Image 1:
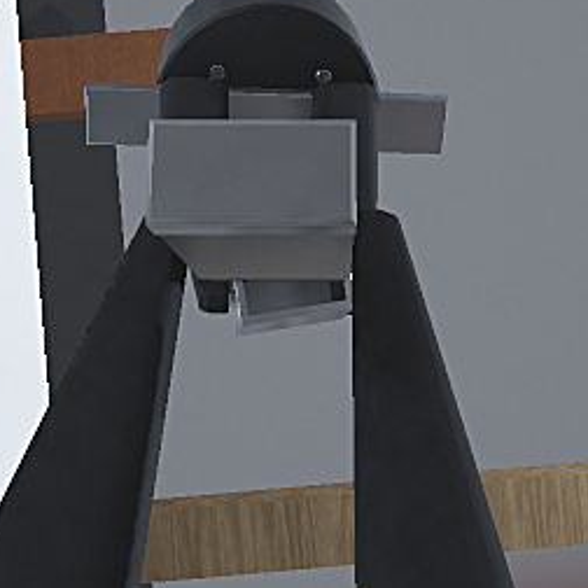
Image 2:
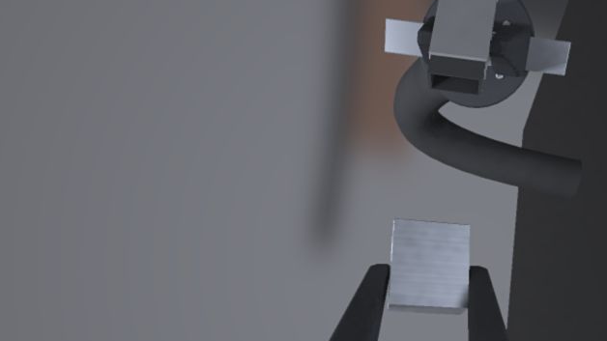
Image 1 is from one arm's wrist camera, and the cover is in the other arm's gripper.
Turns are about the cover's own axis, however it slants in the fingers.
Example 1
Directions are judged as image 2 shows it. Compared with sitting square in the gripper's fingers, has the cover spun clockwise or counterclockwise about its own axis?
clockwise
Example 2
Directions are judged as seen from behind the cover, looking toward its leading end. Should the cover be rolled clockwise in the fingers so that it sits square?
no
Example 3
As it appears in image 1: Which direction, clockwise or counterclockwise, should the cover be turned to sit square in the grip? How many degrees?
clockwise, 10 degrees
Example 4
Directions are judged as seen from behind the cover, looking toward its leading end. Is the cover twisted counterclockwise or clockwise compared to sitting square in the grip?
clockwise
